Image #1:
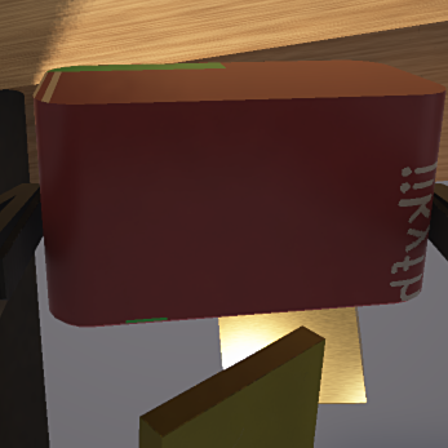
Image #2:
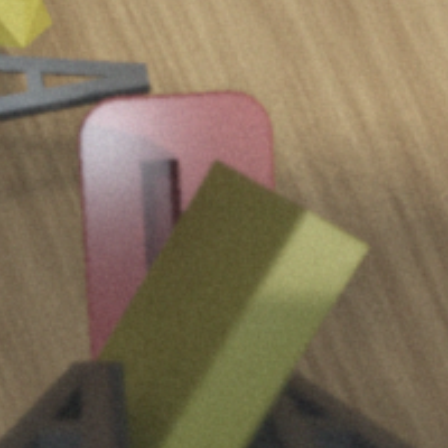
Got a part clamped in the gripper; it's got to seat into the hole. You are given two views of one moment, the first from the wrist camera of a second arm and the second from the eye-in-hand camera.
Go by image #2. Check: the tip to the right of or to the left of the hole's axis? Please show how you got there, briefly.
Tip at [159, 291], hole at [166, 287]
Gap along the axis ≈ 21.6 mm
Pushed straight in, it lands at [152, 274]
Its miss has a component of 14.0 px left
Scale that way ≈ 5.27 px/mm
Offset = 14.0 / 5.27 = 2.7 mm
Final answer: Left
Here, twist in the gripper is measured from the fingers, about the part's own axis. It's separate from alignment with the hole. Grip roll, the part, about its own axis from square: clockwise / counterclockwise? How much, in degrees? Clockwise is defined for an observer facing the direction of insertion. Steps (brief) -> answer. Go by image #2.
Across its tip, its midline runs from [88, 411] to [233, 168]
Square in the fingers, that would run from [160, 429] to [158, 148]
So it's rolled about 31° clockwise
Final answer: Clockwise, 31°
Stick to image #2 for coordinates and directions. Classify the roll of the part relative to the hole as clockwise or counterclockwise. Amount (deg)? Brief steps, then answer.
Across its tip, its midline runs from [88, 411] to [233, 168]
Matched to the hole, that would run from [166, 429] to [151, 149]
So it's rolled about 33° clockwise
Final answer: Clockwise, 33°
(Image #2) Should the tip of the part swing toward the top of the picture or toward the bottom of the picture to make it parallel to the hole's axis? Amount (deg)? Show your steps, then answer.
Tip at [159, 291]
50 mm back along its center line: [182, 369]
If it were straight, that would be at [183, 354]
The difference has a component of 15.0 px toward the bottom of the picture
At about 8.09 px/mm, that's 15.0 / 8.09 = 1.9 mm
Its back end leans asin(1.9 / 50) = 2° that way, so its tip points toward the top of the picture
Final answer: Down, 2°
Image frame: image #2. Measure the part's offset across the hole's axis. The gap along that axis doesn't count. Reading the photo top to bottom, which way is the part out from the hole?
Toward the top
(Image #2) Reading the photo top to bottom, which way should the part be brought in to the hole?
Toward the bottom
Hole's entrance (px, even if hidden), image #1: [229, 275]
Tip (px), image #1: [242, 372]
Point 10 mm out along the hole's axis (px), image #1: [228, 318]
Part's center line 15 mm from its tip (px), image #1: [238, 432]
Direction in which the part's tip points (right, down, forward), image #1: [0.04, -0.96, -0.27]
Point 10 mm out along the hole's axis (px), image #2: [170, 296]
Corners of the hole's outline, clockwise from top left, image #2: [140, 160], [179, 158], [192, 411], [154, 414]
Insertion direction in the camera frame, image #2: [0.01, -0.11, 0.99]
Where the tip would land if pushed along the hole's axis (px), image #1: [245, 280]
